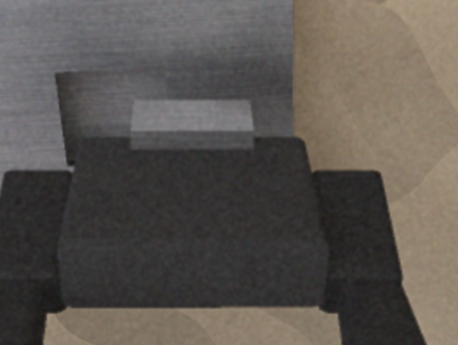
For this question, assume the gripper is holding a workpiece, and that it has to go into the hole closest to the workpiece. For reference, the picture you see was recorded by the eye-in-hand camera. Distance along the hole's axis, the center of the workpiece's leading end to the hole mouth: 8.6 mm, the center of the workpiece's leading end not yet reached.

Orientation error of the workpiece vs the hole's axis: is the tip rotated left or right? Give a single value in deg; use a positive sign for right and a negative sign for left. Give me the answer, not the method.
1
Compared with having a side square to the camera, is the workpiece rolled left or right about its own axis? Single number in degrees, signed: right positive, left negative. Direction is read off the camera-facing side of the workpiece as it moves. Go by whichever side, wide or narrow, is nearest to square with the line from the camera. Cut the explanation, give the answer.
0
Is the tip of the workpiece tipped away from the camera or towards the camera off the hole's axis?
Towards
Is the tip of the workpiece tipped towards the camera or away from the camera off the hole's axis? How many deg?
Towards, 3°
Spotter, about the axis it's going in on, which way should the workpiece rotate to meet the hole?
Counterclockwise
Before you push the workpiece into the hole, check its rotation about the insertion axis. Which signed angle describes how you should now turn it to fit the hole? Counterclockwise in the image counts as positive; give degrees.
+3°
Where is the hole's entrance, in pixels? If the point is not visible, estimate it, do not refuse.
(114, 117)
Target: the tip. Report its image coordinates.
(191, 146)
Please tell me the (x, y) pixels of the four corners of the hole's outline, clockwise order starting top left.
(54, 72), (164, 66), (171, 160), (67, 166)
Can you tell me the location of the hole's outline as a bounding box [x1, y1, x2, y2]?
[54, 66, 171, 166]
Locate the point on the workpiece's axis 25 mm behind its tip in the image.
(192, 259)
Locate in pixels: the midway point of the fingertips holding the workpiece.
(192, 188)
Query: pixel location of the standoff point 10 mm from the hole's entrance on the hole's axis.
(110, 150)
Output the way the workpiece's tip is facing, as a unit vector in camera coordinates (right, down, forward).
[-0.01, -0.45, 0.90]
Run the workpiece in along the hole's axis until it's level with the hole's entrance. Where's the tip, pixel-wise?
(190, 117)
